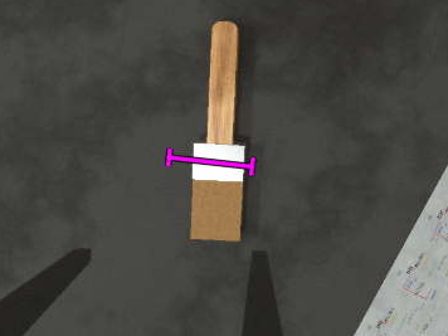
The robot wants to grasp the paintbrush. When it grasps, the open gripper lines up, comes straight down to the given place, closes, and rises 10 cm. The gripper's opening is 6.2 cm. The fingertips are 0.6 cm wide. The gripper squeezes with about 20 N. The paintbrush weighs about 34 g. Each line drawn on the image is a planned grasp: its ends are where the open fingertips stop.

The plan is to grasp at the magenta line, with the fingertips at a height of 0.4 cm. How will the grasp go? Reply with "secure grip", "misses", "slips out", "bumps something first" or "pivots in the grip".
secure grip
